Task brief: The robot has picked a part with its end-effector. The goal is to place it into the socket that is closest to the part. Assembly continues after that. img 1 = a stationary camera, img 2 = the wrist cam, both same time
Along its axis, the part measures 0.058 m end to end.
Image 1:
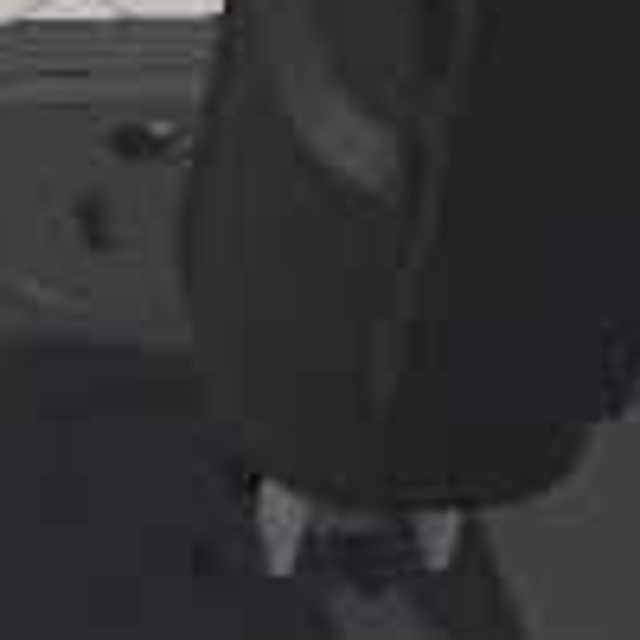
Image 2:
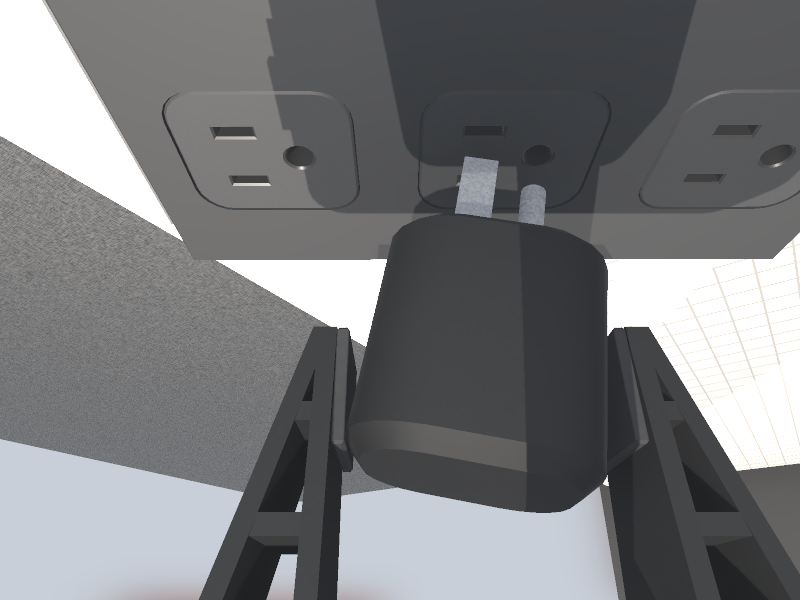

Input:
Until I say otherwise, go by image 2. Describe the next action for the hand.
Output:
Tilt the part's rear end 10° right and 3° away from the camera, pivoting on its tip. Move the part 1.3 mm right and 4.6 mm toward the camera. Then push it straight in.
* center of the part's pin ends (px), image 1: (336, 494)
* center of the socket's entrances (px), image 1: (273, 524)
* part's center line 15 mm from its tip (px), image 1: (369, 373)
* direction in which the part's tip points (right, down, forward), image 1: [-0.07, 0.66, 0.75]
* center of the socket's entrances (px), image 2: (507, 157)
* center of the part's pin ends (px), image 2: (503, 186)
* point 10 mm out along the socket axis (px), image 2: (512, 198)
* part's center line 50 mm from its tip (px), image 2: (472, 433)
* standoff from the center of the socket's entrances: 3.2 mm
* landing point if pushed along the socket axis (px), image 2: (502, 174)
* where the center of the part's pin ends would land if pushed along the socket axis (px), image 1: (331, 524)
